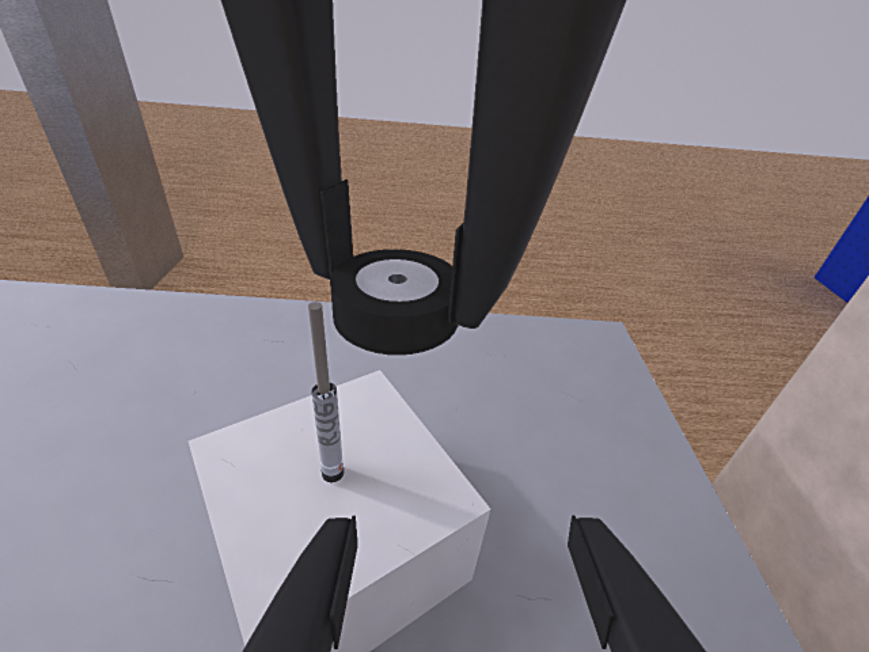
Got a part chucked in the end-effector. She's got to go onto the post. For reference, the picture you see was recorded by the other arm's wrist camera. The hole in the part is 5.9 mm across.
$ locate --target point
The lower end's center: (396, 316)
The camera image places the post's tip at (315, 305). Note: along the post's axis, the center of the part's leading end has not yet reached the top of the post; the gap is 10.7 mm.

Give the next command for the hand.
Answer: Move the part 28.0 mm left and 24.2 mm to the far side. Then guide it straight on.
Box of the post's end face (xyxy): [307, 301, 322, 309]
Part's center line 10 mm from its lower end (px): (397, 291)
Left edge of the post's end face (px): (307, 305)
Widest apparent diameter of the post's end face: 14 px
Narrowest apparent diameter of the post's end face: 8 px
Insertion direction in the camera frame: [-0.07, 0.80, 0.60]
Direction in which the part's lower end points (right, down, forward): [-0.07, 0.81, 0.59]
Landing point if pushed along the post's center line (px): (396, 342)
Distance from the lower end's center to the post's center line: 37.0 mm
